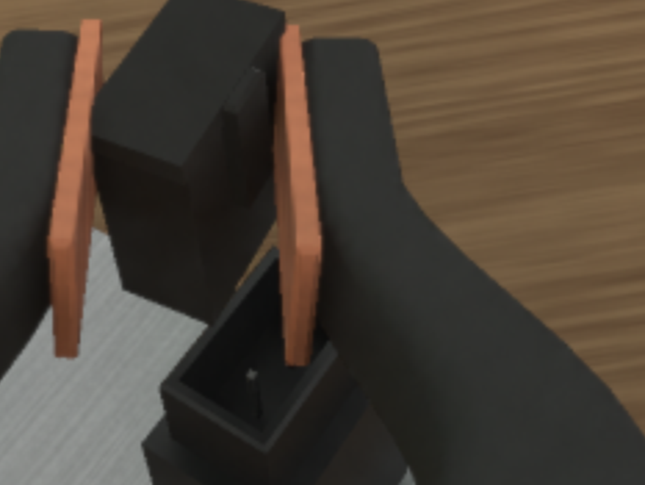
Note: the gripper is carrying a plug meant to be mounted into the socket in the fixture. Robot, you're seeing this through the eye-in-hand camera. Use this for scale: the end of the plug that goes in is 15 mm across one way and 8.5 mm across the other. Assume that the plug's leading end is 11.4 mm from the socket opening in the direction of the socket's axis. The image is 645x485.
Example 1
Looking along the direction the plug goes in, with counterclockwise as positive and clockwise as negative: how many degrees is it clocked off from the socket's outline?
8°
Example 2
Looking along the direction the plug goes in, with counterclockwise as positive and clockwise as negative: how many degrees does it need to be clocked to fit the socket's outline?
-8°
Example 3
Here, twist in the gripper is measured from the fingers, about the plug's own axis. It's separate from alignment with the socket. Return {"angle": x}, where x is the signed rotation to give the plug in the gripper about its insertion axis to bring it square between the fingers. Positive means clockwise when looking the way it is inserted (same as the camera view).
{"angle": -27}
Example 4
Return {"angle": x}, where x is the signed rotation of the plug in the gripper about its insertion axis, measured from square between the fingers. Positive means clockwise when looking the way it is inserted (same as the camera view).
{"angle": 27}
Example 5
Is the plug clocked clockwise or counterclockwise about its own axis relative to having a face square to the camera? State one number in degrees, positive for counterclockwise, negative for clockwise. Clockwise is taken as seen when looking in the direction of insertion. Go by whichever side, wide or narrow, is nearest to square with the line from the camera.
-35
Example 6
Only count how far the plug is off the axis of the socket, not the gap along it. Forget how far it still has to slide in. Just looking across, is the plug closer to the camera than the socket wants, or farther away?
farther away
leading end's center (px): (210,241)
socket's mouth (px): (269,340)
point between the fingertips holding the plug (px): (189,74)
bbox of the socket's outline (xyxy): [177, 257, 357, 432]
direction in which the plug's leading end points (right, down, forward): [0.12, 0.72, 0.68]
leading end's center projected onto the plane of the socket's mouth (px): (223,317)
